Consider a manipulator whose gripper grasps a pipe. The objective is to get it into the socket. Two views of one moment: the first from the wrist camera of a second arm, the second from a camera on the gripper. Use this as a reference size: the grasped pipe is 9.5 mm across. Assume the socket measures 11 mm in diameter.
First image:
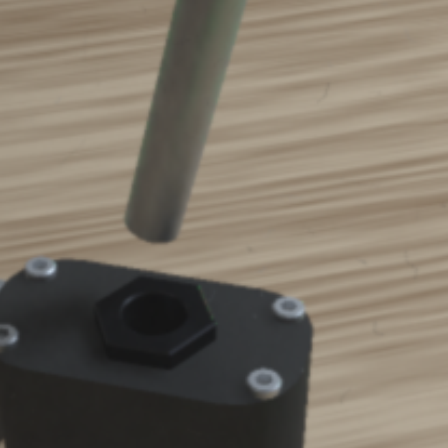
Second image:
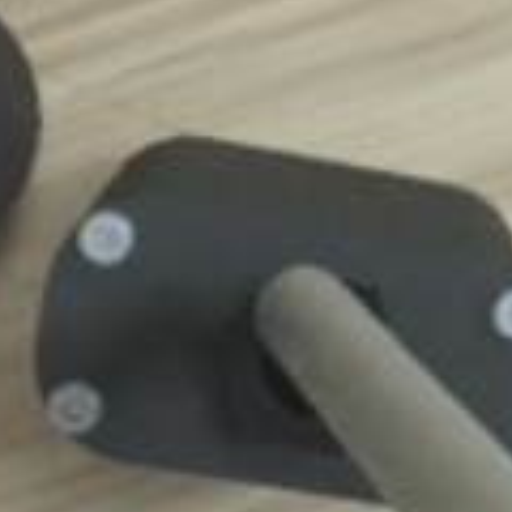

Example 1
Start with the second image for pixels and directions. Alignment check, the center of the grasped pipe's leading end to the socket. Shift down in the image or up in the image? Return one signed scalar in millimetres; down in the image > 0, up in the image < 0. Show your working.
Tip at [301, 312], socket at [310, 369]
Gap along the axis ≈ 11.0 mm
Pushed straight in, it lands at [304, 287]
Its miss has a component of 81.6 px up in the image
Scale that way ≈ 9.08 px/mm
Offset = 81.6 / 9.08 = 9.0 mm
So: 9.0
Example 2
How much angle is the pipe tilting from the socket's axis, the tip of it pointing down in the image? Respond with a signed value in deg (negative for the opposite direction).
-3
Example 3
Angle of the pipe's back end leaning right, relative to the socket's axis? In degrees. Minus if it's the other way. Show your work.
Tip at [301, 312]
50 mm back along its center line: [456, 490]
If it were straight, that would be at [284, 471]
The difference has a component of 171.9 px right
At about 13.32 px/mm, that's 171.9 / 13.32 = 12.9 mm
Its back end leans asin(12.9 / 50) = 15° that way, so its tip points left
So: 15
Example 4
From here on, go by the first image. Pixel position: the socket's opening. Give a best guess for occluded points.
[154, 312]
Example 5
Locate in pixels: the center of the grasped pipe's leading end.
[152, 224]
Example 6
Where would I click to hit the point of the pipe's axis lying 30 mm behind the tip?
[195, 59]
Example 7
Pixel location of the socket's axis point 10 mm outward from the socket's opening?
[151, 262]
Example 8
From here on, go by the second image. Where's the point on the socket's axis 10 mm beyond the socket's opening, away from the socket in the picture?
[308, 395]
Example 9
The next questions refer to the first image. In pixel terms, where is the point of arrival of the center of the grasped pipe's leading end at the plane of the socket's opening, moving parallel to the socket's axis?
[155, 278]
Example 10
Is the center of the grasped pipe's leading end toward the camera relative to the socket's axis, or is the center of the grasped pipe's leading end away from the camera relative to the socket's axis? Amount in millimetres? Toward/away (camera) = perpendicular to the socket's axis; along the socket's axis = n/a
away, 9.0 mm
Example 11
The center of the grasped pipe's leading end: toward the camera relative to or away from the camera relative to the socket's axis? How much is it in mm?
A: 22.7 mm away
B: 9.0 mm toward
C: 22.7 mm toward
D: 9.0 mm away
D
